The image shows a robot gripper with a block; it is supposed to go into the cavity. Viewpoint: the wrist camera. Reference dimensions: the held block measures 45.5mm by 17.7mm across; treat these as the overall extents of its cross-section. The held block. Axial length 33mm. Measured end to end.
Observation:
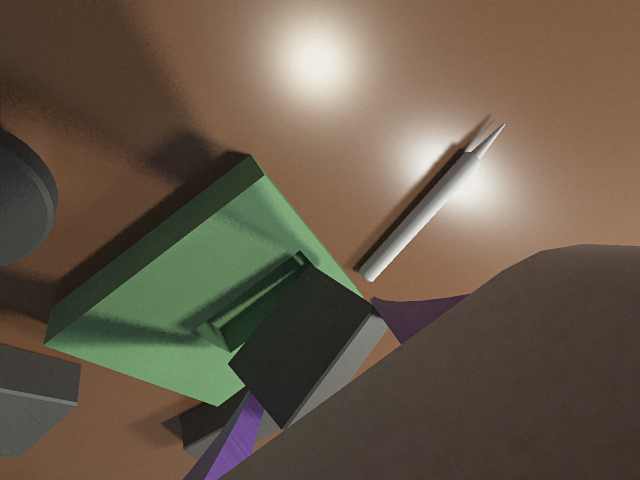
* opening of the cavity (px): [262, 305]
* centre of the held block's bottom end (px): [281, 319]
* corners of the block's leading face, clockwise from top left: [308, 265], [325, 284], [254, 373], [229, 361]
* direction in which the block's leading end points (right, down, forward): [-0.67, -0.38, 0.64]
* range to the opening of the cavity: 14.1 cm
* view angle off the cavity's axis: 48.7°
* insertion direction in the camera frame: [-0.40, -0.56, 0.72]
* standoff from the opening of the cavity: 8.8 mm
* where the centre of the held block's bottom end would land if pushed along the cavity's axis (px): [273, 303]
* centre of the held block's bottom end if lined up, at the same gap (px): [269, 321]

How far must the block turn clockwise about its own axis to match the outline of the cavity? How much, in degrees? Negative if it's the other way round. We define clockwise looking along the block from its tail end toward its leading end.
-0.9

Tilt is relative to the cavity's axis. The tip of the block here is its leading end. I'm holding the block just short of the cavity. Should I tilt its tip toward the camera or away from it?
Toward the camera.

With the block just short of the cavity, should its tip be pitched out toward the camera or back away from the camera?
Out toward the camera

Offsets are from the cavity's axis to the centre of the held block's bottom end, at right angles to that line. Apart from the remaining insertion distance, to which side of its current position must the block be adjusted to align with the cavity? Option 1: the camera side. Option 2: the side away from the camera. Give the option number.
1

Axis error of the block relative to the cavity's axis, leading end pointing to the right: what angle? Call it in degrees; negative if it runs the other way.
-19.0

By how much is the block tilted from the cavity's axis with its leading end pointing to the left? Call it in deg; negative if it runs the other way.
+19.0

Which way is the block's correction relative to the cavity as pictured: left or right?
Left

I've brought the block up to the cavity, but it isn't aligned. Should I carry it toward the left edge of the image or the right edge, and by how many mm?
The left edge, 4.1 mm
